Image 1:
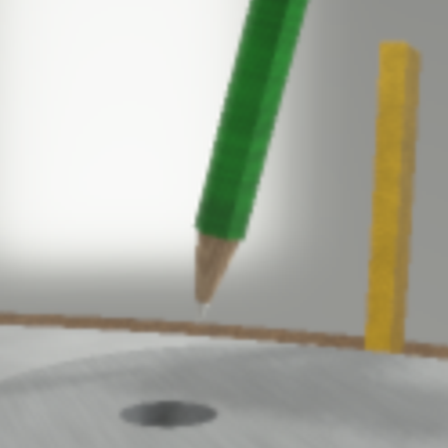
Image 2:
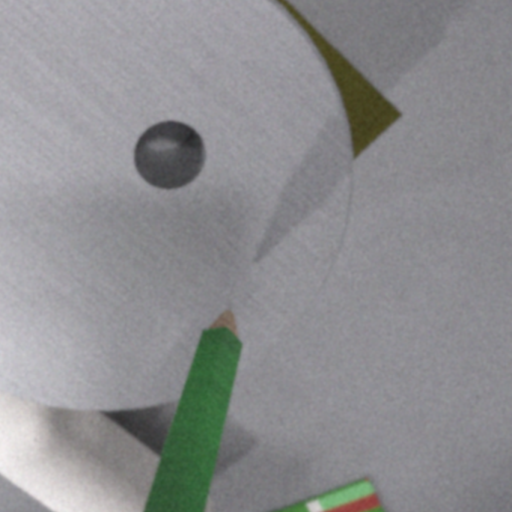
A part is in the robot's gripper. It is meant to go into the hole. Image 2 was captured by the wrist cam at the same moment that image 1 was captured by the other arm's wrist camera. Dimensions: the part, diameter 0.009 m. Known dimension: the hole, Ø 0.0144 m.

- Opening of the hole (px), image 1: (168, 413)
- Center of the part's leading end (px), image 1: (197, 322)
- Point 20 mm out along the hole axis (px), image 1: (168, 277)
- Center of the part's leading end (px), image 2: (230, 307)
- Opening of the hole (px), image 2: (169, 155)
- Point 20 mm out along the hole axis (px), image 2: (176, 190)
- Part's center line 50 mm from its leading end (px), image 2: (189, 454)
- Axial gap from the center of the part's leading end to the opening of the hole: 7.6 mm
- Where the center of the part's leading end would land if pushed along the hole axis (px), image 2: (225, 290)
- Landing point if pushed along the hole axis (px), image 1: (196, 365)

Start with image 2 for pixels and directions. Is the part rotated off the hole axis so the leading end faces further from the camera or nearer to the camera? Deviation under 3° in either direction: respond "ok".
Further

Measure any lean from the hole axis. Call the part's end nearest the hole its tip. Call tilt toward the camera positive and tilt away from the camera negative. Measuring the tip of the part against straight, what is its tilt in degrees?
-5°

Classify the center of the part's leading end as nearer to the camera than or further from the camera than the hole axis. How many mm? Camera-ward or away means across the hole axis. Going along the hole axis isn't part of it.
Further, 32.2 mm

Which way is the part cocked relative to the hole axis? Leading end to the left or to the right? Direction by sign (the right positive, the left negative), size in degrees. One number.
14

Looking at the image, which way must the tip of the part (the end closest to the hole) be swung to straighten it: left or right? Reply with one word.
left
